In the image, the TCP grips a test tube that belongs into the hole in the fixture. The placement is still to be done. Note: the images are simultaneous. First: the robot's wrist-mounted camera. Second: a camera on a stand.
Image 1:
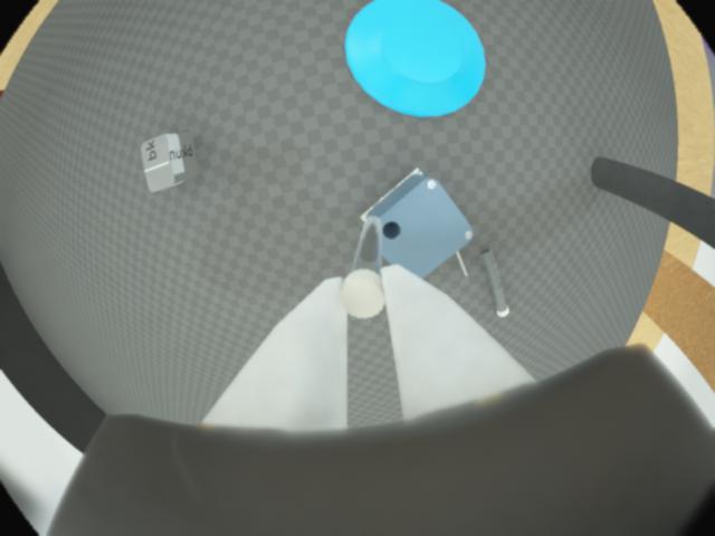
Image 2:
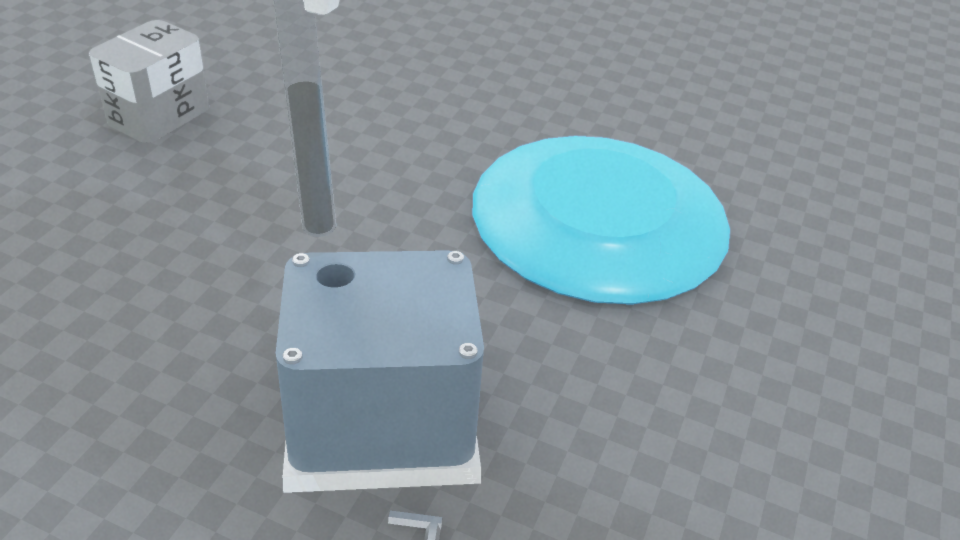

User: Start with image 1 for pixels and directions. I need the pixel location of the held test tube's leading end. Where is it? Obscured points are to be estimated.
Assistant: (372, 224)

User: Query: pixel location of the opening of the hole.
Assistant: (391, 230)

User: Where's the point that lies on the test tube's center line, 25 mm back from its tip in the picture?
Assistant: (371, 234)

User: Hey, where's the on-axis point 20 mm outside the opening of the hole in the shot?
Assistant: (394, 239)

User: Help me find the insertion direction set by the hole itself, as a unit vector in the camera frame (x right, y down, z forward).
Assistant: [0.02, -0.42, 0.91]

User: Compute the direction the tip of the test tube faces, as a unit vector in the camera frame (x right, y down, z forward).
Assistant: [0.09, -0.41, 0.91]

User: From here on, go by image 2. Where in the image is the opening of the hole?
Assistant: (335, 274)

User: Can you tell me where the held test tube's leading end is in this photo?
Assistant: (319, 228)

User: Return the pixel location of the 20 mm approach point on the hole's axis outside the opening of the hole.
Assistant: (332, 229)

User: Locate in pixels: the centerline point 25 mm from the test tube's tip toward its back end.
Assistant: (312, 167)

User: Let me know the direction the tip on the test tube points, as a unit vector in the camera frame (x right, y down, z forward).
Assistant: [-0.01, 0.81, 0.58]

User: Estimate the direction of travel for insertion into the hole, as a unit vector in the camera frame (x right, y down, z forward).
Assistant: [-0.06, 0.78, 0.62]

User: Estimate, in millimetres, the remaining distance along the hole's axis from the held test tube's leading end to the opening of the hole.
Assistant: 9.5 mm

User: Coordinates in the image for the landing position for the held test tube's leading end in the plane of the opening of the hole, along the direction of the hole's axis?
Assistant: (321, 249)

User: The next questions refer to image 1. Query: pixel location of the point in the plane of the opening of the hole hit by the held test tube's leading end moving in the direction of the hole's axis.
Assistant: (372, 220)

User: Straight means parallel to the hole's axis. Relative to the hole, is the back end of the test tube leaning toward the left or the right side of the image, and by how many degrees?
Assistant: Toward the left side, 4 degrees

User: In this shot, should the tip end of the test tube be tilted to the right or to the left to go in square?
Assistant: It should be tilted to the left.

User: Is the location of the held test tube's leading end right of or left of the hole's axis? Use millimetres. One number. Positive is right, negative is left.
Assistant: -11.7

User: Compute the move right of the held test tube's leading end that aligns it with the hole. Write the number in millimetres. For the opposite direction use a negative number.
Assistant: 11.7

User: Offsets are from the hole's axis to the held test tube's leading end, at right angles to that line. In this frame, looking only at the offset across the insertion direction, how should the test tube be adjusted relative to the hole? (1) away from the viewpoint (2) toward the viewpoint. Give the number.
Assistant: 1

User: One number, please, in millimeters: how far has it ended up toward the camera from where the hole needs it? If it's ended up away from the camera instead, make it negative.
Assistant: +10.7 mm

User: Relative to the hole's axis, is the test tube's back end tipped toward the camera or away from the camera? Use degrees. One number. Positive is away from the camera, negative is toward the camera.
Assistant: -1
